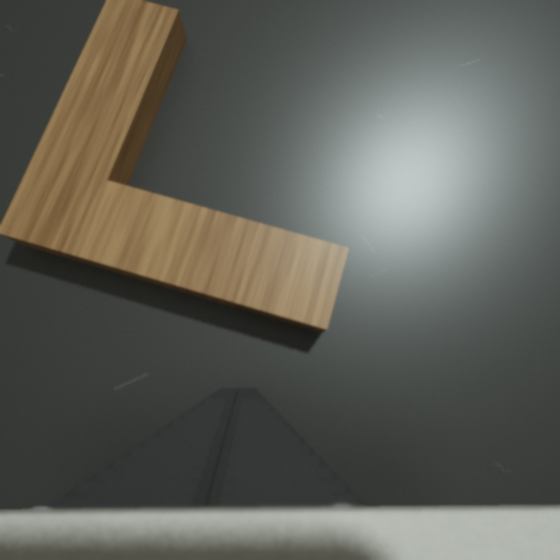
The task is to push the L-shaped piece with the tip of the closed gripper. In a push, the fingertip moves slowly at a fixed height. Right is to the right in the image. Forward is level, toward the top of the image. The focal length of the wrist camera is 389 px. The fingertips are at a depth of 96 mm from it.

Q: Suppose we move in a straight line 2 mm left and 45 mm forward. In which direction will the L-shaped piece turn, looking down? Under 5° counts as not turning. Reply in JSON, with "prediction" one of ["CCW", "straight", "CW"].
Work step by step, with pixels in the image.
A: The push goes from (238, 407) to (233, 236).
In the image, it goes mostly up.
The center of mass is at (152, 183).
The push's line passes right of the center of mass.
Pushing up, right of the center of mass, turns it counterclockwise.
Answer: {"prediction": "CCW"}
